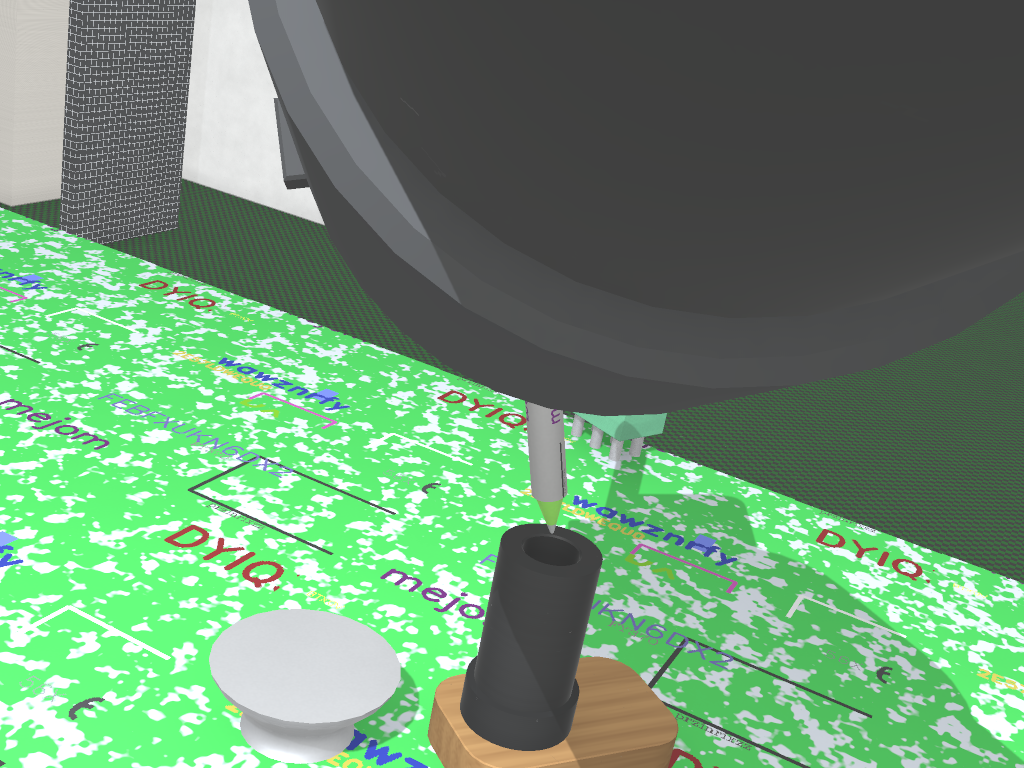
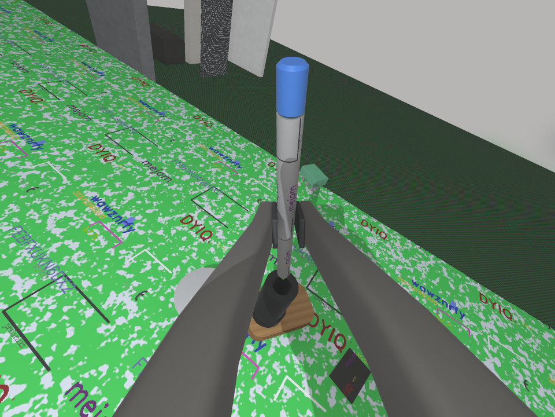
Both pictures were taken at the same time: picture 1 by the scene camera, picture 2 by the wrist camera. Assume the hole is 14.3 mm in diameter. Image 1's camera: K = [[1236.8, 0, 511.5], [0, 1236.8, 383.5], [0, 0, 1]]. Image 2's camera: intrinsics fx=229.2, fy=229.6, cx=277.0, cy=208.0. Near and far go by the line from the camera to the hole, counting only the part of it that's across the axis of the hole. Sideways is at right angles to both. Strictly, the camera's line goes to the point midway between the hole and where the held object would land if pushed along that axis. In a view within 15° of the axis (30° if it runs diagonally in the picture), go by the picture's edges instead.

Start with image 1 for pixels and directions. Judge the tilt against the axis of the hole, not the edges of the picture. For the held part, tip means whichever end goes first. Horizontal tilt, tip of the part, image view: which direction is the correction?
Left
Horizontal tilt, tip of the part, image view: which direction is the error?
Right
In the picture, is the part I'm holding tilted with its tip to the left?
No
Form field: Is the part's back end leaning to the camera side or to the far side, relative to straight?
The back end leans 7.8° to the camera side.
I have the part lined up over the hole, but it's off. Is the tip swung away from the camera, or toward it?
Away from the camera.
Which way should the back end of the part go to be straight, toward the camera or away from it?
Away from the camera, by 7.8°.
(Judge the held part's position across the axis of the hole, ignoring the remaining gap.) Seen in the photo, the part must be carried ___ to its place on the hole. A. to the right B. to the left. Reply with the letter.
A
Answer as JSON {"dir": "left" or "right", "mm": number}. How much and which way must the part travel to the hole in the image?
{"dir": "right", "mm": 1}
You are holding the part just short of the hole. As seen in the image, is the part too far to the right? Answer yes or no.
No
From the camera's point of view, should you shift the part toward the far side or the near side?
The near side
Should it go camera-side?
Yes.
